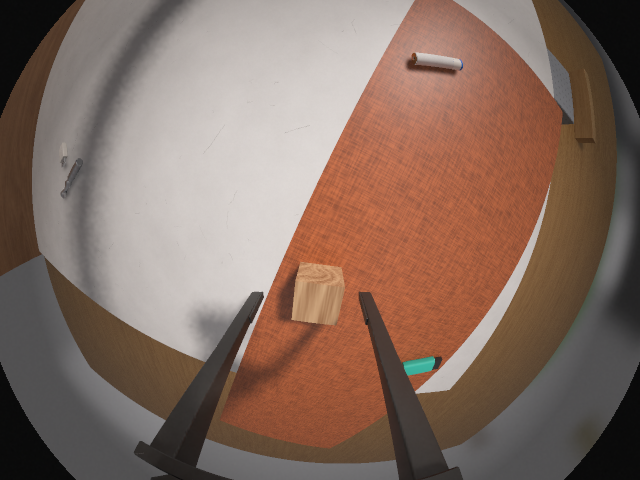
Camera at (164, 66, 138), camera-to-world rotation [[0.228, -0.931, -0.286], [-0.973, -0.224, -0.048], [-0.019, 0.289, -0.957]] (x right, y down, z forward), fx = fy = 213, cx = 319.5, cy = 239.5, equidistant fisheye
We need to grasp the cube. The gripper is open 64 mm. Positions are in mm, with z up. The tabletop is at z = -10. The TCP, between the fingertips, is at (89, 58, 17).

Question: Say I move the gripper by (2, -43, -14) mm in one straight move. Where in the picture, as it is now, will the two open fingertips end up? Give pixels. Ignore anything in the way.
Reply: (325, 295) and (408, 292)

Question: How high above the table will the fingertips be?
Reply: 14 mm

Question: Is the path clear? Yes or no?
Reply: No
